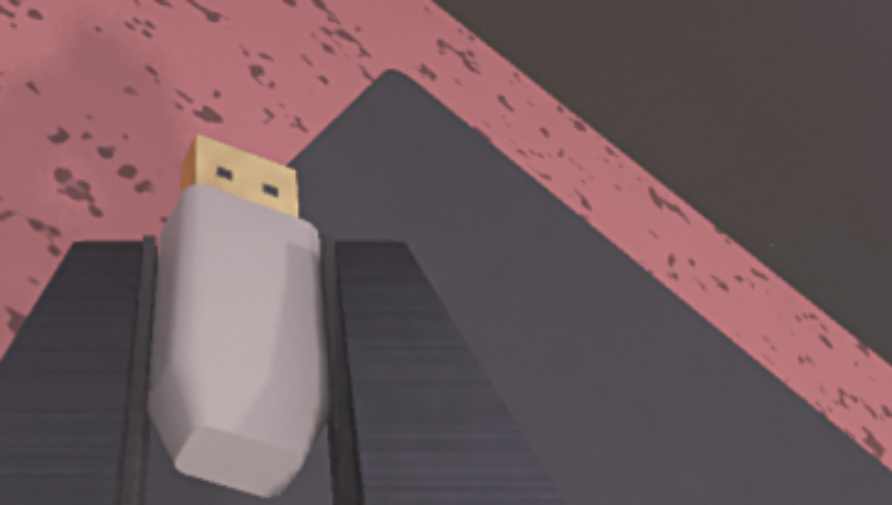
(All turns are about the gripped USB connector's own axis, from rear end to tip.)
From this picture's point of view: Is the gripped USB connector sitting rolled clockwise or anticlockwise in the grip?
Clockwise
